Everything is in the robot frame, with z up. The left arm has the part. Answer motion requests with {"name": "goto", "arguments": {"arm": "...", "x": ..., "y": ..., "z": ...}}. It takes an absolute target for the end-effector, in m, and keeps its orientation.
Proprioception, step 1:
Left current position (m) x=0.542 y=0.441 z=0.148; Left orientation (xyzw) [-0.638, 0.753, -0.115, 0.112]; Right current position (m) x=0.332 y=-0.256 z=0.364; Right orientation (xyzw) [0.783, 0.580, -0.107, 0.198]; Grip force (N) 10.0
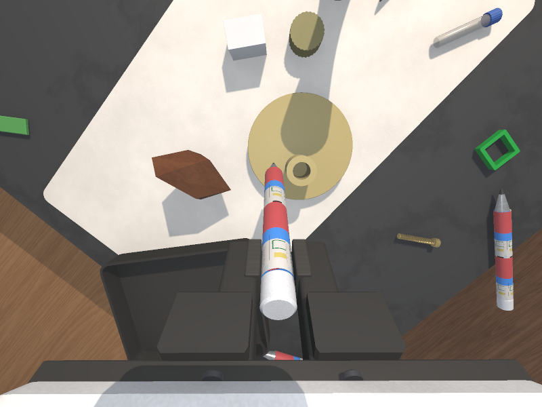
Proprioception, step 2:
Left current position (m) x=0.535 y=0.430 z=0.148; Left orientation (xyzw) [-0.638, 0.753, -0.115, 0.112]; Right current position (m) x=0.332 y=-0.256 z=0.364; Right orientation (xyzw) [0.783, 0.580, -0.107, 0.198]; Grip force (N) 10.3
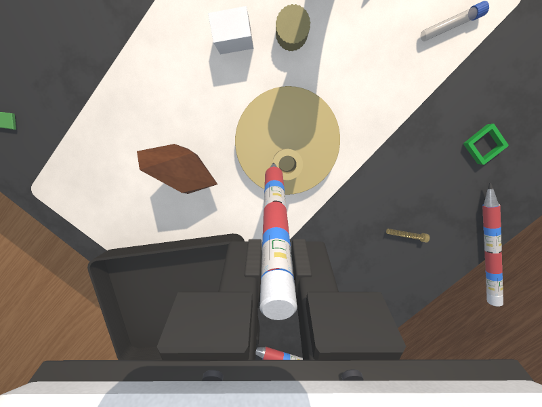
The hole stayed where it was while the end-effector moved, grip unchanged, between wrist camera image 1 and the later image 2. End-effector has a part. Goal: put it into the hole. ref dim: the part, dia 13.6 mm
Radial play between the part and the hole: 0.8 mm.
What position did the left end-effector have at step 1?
x=0.542 y=0.441 z=0.148
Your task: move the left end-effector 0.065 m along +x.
{"name": "goto", "arguments": {"arm": "left", "x": 0.600, "y": 0.430, "z": 0.148}}
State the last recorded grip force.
10.3 N
